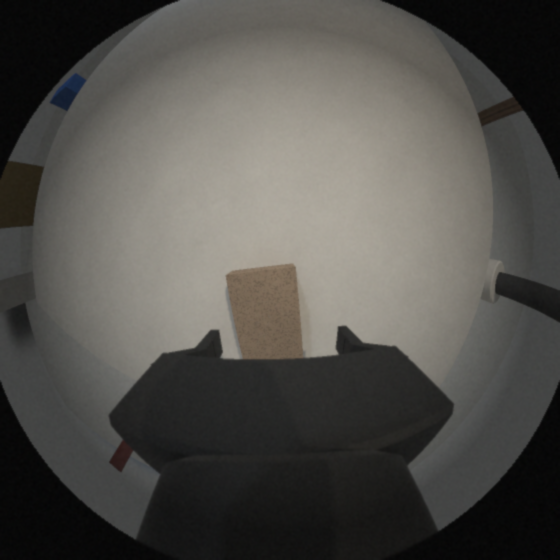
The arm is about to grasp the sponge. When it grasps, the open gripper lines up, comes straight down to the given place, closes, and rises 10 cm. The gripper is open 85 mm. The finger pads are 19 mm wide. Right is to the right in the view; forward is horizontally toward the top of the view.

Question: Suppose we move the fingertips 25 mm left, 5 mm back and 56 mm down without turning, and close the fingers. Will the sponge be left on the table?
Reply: Yes.

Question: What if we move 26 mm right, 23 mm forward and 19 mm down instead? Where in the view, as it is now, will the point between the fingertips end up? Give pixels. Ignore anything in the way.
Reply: (312, 302)

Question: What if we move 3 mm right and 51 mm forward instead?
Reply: (283, 270)
